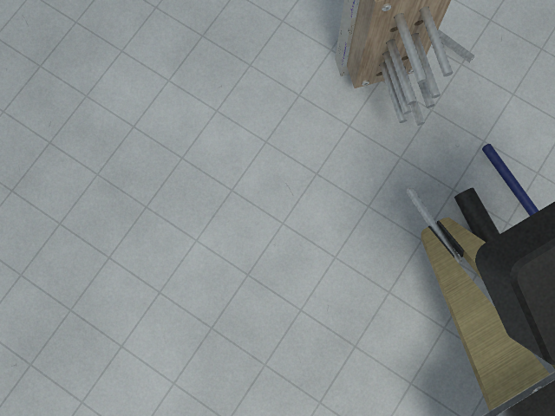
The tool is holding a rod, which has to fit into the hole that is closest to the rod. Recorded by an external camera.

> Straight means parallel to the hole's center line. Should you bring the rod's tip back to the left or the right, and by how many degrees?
The right, 15°
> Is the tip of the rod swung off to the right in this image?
No.
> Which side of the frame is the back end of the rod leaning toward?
Right
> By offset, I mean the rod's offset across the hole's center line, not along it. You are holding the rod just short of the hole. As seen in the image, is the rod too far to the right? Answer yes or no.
No
